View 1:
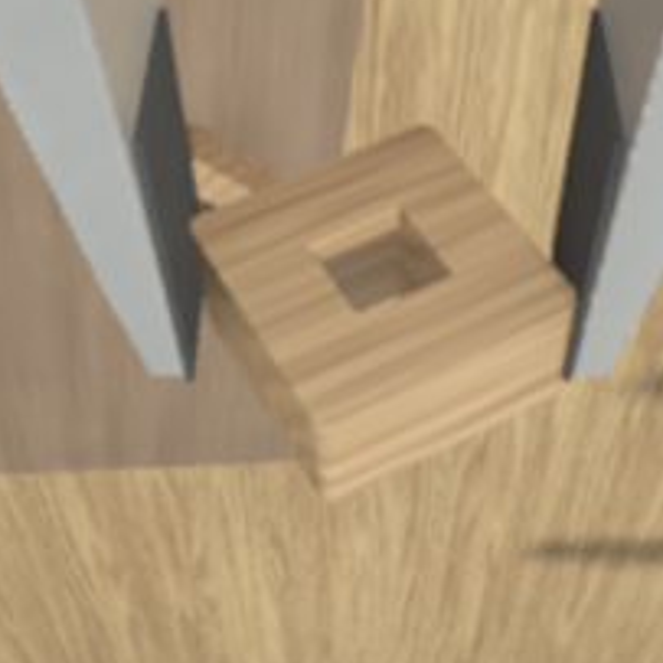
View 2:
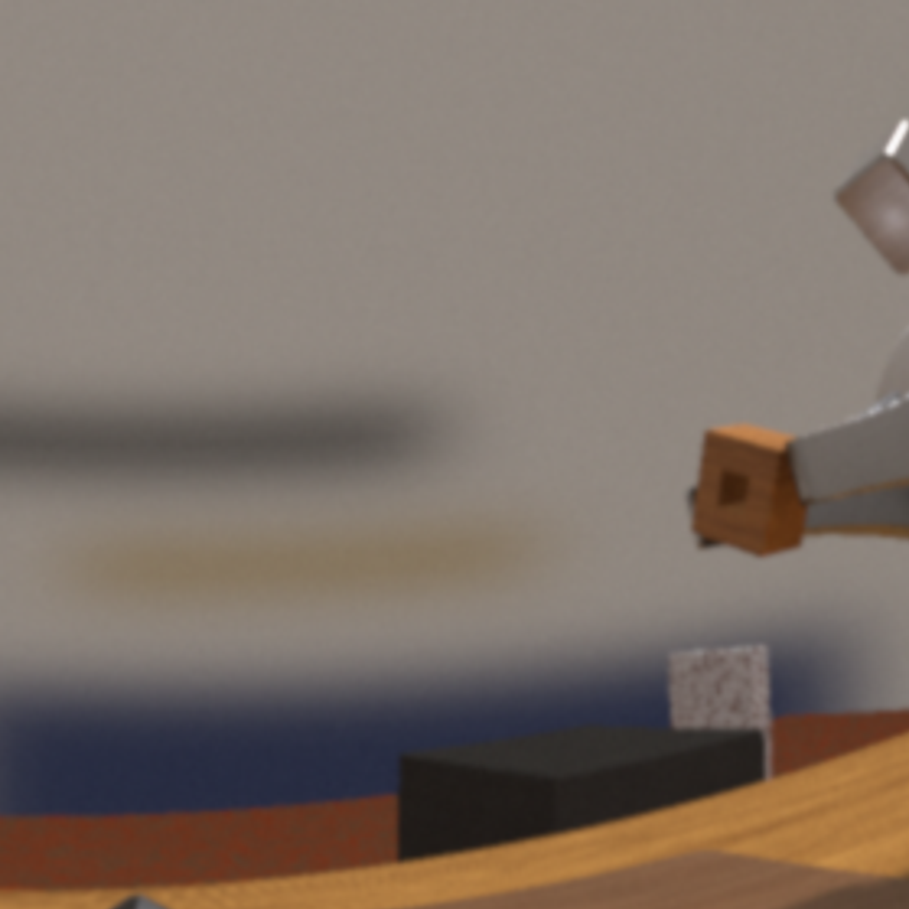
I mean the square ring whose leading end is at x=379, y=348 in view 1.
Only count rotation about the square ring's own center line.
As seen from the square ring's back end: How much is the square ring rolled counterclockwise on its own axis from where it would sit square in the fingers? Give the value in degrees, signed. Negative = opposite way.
29.9
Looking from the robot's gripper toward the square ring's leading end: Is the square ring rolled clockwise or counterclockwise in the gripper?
counterclockwise
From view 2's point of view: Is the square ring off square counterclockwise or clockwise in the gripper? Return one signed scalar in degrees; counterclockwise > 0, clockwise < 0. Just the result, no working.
-29.9
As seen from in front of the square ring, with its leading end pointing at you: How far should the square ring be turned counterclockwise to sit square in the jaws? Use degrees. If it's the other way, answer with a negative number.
29.9
